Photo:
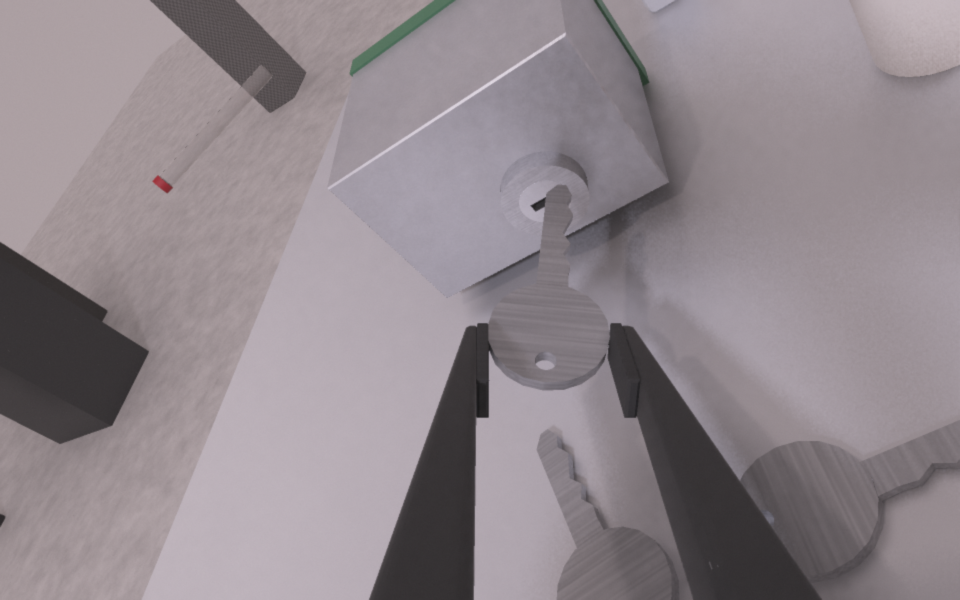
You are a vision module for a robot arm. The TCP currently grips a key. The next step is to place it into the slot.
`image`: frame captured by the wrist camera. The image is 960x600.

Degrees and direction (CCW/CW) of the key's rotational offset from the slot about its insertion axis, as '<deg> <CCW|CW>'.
36 CW
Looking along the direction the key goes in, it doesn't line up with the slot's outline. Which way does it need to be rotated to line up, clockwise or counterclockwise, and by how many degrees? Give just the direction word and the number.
counterclockwise 36
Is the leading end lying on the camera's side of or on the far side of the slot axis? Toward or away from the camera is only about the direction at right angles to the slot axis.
camera's side
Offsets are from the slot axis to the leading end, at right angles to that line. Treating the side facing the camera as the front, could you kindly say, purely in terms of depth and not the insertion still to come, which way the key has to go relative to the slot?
Toward the back
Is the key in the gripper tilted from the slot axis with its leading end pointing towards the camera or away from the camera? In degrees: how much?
towards, 5 degrees
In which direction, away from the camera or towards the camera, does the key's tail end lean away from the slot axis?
away
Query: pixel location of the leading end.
(561, 187)
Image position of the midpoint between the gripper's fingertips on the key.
(548, 340)
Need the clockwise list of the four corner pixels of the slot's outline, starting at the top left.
(529, 205), (555, 191), (560, 198), (535, 211)
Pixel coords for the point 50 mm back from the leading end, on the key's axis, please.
(544, 376)
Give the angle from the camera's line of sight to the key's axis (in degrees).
43 degrees
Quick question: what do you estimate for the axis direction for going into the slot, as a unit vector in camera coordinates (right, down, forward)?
[0.00, -0.71, 0.70]
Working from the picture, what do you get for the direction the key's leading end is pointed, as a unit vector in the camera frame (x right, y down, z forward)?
[0.13, -0.78, 0.62]
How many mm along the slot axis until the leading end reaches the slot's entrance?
7 mm
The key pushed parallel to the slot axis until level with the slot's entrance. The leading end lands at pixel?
(559, 168)
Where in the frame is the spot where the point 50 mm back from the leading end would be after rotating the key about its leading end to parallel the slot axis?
(582, 361)
